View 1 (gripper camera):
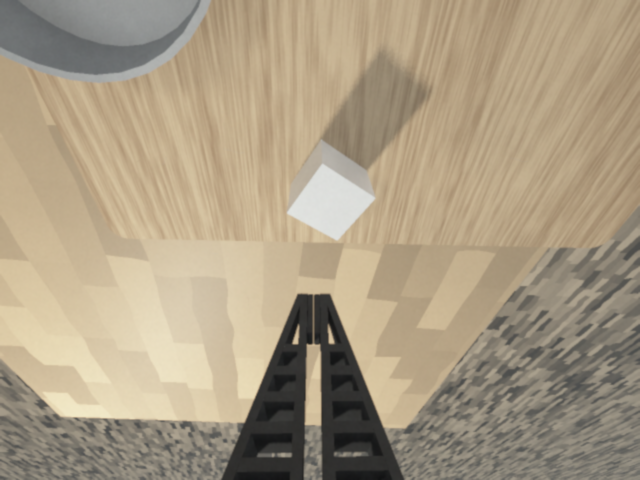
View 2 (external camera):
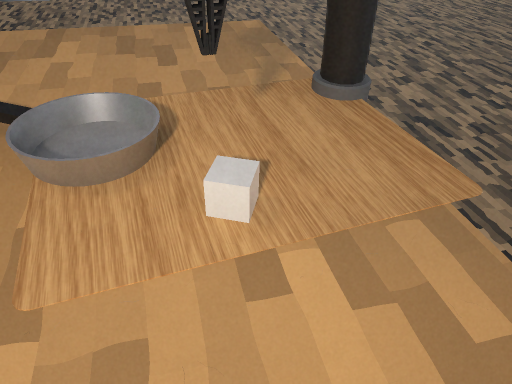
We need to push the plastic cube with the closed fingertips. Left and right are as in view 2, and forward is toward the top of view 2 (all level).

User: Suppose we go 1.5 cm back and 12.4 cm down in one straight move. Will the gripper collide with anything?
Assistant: Yes
